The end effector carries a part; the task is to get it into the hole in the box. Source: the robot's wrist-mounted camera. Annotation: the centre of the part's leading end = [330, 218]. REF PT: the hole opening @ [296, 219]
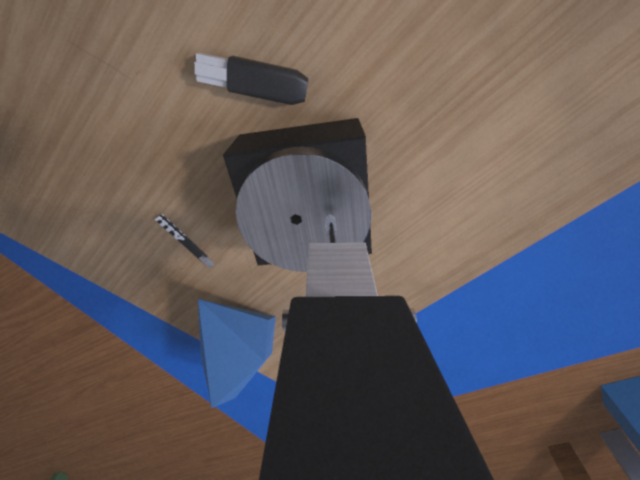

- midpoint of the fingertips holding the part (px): [336, 265]
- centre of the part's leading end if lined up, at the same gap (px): [295, 224]
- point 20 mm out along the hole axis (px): [292, 243]
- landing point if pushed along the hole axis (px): [329, 213]
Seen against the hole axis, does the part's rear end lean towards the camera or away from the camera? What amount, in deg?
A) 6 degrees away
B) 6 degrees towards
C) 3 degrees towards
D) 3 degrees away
A
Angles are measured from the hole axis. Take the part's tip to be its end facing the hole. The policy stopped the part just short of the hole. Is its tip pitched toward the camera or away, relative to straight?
Its tip is pitched toward the camera.
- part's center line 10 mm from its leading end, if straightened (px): [330, 230]
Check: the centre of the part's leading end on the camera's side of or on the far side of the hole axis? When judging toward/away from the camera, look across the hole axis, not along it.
camera's side
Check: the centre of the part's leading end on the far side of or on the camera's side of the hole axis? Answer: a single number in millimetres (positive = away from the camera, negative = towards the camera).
-4.3
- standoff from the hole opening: 4.9 mm
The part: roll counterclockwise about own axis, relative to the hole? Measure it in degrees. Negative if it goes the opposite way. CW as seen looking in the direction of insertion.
-7
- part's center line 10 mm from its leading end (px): [331, 232]
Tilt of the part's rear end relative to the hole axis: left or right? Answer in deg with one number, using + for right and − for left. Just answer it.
4
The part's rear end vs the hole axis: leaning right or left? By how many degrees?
4 degrees right
